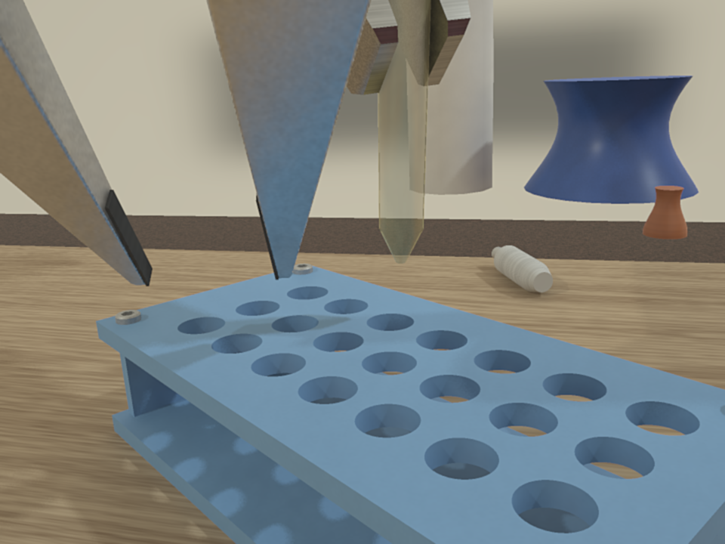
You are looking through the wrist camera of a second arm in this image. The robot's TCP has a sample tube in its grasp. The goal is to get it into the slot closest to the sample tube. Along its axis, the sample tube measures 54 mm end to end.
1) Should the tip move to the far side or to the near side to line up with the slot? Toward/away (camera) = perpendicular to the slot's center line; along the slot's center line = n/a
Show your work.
Tip at (400,261), slot at (390,321)
Gap along the axis ≈ 13.5 mm
Pushed straight in, it lands at (402,319)
Its miss has a component of 1.7 px to the far side
Scale that way ≈ 1.66 px/mm
Offset = 1.7 / 1.66 = 1.0 mm
Answer: Near side
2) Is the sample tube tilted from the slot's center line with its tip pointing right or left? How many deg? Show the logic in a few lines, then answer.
Tip at (400,261)
50 mm back along its center line: (403,13)
If it were straight, that would be at (395,10)
The difference has a component of 7.4 px right
At about 5.49 px/mm, that's 7.4 / 5.49 = 1.3 mm
Its rear end leans asin(1.3 / 50) = 1° that way, so its tip points left
Answer: 1° left
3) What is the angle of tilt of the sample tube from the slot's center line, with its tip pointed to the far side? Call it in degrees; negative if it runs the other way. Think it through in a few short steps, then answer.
If it were straight, the sample tube would be seen about 74° from end-on
It's seen about 59° from end-on
Its rear end leans 74 - 59 = 15° to the near side, so its tip points to the far side
Answer: 15
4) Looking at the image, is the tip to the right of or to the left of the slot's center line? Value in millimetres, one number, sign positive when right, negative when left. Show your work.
Tip at (400,261), slot at (390,321)
Gap along the axis ≈ 13.5 mm
Pushed straight in, it lands at (402,319)
Its miss has a component of 11.9 px right
Scale that way ≈ 4.56 px/mm
Offset = 11.9 / 4.56 = 2.6 mm
Answer: 2.6
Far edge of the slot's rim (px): (390,313)
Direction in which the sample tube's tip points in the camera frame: [0.02, 0.85, 0.53]
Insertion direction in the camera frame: [0.04, 0.96, 0.29]
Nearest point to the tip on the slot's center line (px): (388,262)
